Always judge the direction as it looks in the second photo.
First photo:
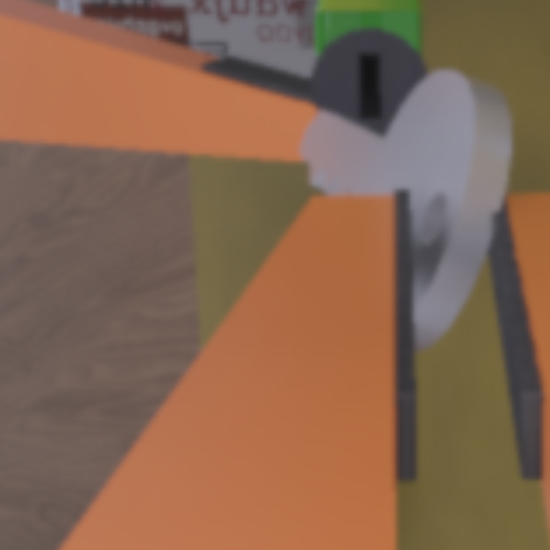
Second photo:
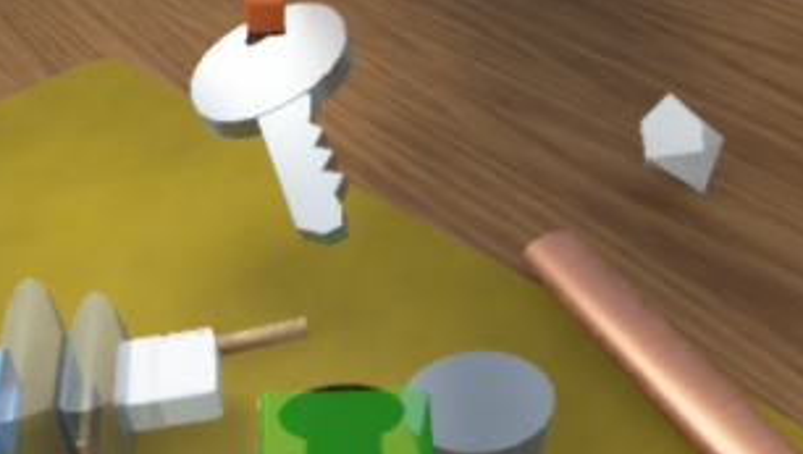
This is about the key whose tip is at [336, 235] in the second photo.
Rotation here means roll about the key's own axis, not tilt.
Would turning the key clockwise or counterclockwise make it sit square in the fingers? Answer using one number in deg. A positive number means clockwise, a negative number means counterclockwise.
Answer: 20.6
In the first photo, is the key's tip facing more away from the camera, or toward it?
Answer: Away
